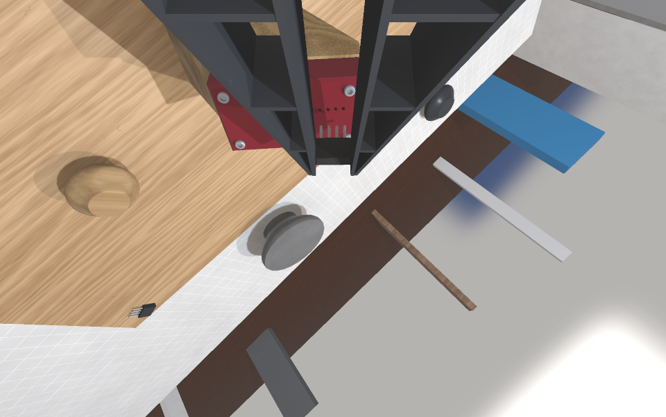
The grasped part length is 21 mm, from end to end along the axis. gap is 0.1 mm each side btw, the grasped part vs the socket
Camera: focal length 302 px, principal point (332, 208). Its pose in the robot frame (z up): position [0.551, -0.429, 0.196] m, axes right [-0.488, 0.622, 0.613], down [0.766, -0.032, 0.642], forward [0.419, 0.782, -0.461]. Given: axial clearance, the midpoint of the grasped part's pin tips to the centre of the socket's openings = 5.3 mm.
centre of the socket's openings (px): (331, 109)
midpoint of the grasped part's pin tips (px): (332, 126)
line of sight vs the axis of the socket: 37°
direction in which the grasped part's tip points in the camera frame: [-0.02, -0.85, 0.53]
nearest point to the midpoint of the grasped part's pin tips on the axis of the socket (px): (332, 117)
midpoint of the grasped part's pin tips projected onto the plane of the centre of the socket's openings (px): (331, 118)
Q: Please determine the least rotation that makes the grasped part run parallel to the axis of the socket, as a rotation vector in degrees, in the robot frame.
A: [-1, -4, -2]
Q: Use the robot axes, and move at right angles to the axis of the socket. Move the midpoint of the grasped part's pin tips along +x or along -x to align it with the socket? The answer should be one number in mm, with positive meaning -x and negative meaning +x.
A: 4.0
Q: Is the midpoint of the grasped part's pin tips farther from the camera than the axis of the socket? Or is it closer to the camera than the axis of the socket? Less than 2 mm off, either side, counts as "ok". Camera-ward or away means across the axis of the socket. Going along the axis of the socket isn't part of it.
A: farther
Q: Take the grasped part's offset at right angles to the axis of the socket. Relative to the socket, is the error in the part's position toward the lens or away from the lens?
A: Away from the lens
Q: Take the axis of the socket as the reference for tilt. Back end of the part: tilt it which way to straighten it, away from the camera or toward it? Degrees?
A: Toward the camera, 3°
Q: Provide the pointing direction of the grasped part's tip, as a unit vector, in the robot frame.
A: [-0.42, 0.43, -0.80]
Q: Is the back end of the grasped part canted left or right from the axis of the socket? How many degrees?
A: left, 3°
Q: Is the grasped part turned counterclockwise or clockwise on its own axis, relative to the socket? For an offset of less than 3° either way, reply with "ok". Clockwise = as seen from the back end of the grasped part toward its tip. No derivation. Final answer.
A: ok
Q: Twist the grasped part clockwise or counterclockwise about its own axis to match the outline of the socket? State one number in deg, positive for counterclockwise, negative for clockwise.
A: 1
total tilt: 5°
